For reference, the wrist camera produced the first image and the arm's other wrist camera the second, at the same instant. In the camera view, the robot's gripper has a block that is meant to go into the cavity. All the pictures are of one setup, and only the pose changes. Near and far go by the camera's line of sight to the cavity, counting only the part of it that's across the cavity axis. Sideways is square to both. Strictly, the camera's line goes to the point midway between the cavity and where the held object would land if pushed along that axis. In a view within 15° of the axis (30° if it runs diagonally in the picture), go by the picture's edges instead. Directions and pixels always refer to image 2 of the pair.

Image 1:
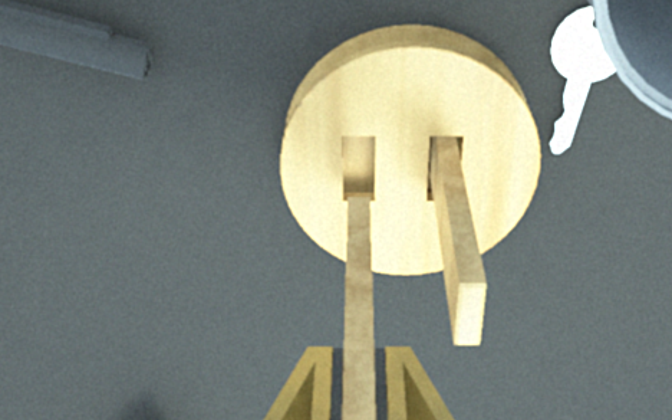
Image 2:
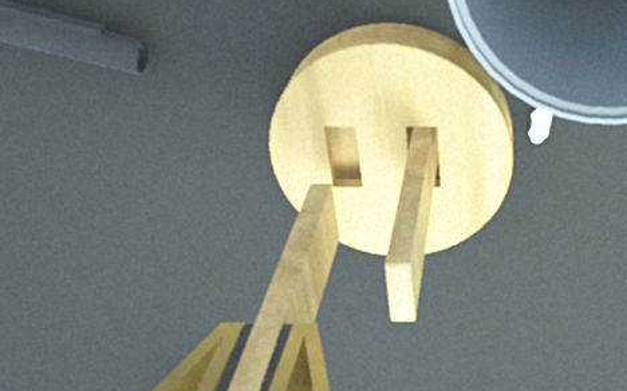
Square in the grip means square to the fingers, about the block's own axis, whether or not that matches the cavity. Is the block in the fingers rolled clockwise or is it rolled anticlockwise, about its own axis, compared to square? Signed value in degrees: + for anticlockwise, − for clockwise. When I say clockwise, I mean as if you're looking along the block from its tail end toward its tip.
0.0
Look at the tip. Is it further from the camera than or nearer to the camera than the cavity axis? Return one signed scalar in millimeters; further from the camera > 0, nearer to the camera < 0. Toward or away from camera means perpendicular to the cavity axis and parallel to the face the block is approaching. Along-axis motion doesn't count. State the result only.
0.0
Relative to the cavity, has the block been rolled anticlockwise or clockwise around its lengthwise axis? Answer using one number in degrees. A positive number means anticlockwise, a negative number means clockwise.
0.0
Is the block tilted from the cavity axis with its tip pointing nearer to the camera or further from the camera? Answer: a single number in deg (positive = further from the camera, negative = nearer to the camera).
0.0
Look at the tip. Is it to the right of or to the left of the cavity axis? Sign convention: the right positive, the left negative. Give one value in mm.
0.0
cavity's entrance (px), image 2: [343, 157]
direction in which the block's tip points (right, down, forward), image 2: [0.00, -0.57, 0.82]

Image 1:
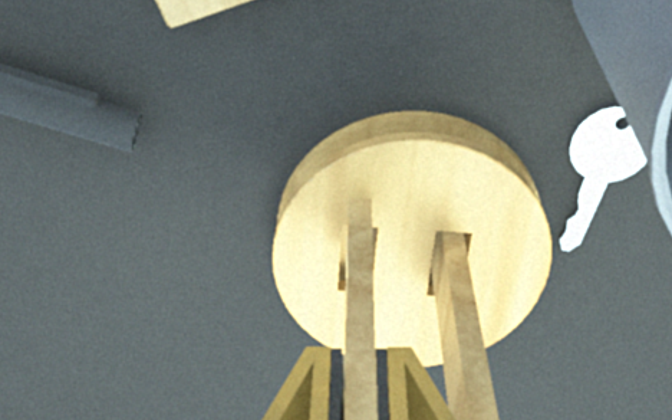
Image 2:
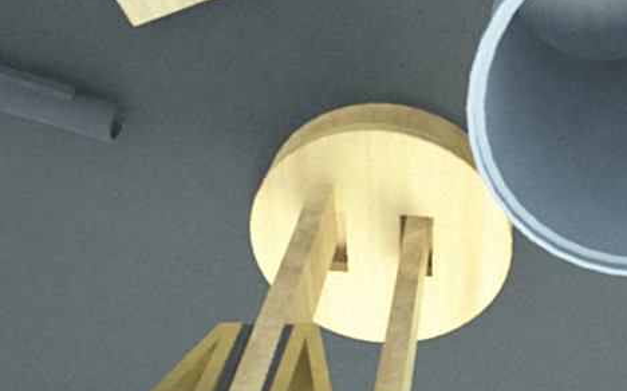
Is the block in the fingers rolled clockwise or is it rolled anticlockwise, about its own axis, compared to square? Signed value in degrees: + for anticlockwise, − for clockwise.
-2.4
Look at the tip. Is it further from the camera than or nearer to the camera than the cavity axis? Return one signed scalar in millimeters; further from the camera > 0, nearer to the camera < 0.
-10.5
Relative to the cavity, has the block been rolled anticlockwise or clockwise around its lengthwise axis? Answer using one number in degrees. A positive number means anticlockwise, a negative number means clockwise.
+1.7
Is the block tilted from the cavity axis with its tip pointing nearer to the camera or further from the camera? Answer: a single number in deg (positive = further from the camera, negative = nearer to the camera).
0.0
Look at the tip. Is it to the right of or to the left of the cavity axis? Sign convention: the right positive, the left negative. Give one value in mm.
-3.9
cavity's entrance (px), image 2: [330, 241]
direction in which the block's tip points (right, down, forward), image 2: [0.00, -0.57, 0.82]

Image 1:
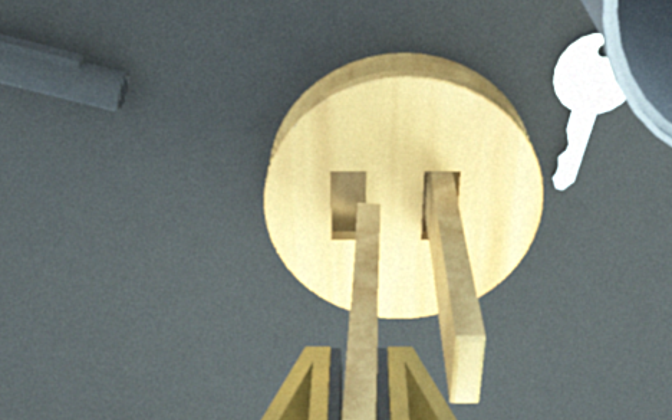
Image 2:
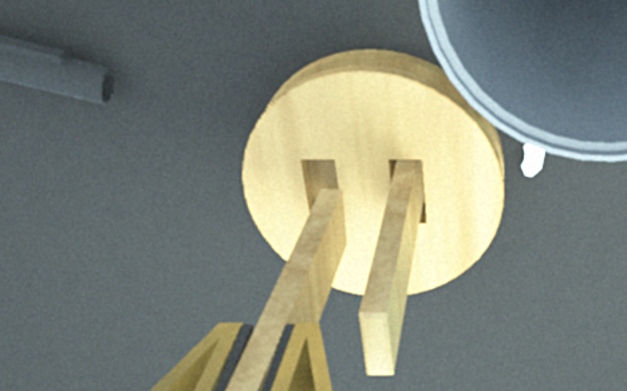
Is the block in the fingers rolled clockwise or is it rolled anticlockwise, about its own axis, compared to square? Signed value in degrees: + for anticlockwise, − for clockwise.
-2.2
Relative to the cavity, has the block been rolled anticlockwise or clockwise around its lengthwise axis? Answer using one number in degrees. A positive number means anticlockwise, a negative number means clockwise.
-2.2
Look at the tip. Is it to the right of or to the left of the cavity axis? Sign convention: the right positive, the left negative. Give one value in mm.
+5.4
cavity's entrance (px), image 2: [322, 192]
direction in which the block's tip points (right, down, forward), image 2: [0.04, -0.54, 0.84]

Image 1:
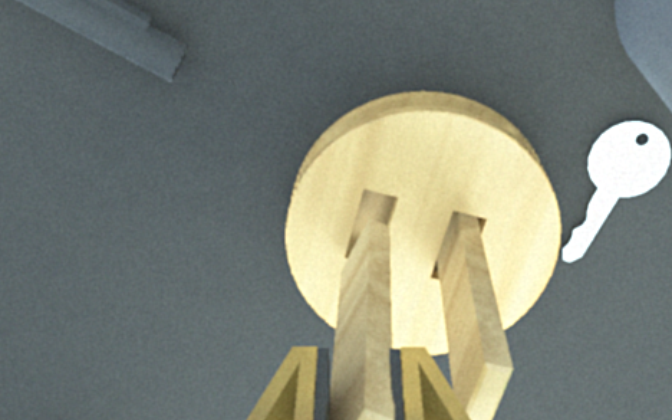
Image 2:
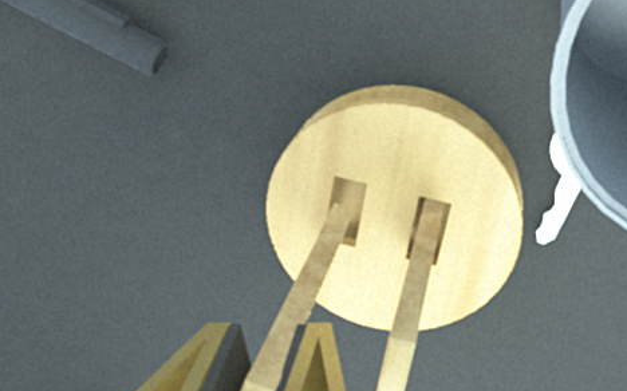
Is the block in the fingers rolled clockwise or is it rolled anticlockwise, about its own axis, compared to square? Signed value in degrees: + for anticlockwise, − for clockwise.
-25.4
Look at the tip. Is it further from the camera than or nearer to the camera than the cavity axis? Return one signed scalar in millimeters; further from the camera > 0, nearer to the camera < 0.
+2.3
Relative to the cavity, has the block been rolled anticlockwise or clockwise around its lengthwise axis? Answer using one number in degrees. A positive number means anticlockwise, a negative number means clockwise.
-11.2
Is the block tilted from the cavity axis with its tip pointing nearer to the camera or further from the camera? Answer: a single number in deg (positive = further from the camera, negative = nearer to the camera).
0.0
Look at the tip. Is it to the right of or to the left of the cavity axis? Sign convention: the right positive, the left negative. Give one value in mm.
-0.5
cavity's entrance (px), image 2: [344, 212]
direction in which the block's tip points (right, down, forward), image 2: [0.02, -0.46, 0.89]
